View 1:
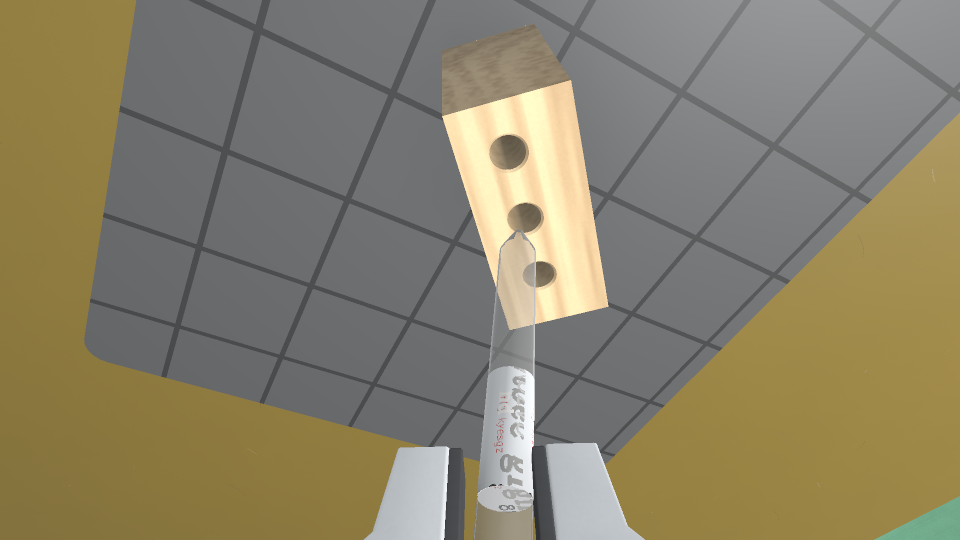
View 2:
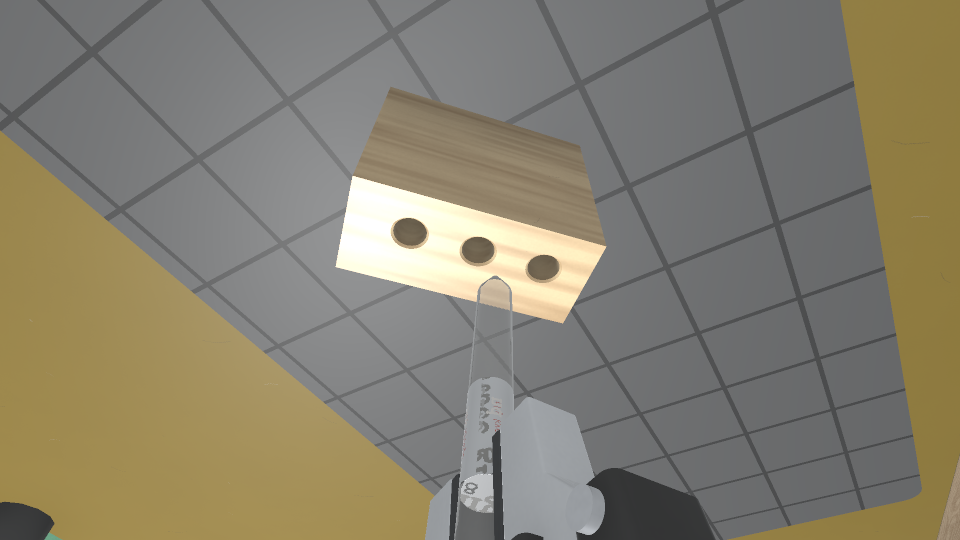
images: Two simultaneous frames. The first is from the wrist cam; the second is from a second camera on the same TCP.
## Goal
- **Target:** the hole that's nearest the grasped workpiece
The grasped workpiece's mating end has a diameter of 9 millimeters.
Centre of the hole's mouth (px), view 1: (524, 219)
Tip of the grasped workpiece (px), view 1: (518, 232)
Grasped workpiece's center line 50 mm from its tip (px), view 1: (510, 395)
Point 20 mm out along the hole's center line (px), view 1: (534, 259)
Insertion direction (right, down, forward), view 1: [-0.06, -0.58, 0.82]
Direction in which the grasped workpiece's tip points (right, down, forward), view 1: [0.08, -0.66, 0.75]
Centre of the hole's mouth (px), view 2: (478, 251)
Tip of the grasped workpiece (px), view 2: (495, 279)
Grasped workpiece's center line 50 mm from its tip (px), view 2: (490, 406)
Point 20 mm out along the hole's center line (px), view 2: (476, 296)
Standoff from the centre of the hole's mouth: 13.4 mm
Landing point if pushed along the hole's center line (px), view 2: (495, 249)
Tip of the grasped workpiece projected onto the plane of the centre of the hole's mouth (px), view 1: (513, 207)
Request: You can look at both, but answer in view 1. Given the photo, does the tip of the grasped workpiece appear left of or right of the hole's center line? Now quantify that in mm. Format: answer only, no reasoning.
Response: Left, 2.3 mm
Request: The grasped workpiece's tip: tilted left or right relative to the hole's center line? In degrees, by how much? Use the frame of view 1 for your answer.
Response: Right, 9 degrees
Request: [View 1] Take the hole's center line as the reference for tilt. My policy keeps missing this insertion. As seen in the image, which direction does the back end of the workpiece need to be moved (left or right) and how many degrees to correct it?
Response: Right, 9 degrees
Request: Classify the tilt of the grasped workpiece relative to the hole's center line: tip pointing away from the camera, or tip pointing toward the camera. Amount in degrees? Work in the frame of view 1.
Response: Toward, 4 degrees
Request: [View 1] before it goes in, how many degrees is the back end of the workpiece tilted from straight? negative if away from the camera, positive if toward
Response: -4°
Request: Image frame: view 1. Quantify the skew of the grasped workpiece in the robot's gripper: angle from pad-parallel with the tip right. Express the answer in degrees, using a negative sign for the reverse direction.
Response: 5
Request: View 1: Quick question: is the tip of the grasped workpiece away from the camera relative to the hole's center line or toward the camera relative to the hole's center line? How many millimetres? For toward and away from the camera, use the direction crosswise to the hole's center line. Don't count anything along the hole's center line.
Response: Toward, 4.5 mm
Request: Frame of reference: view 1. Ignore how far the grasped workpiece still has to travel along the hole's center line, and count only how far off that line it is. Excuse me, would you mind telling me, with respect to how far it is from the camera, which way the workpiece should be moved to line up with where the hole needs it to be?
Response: Farther from the camera
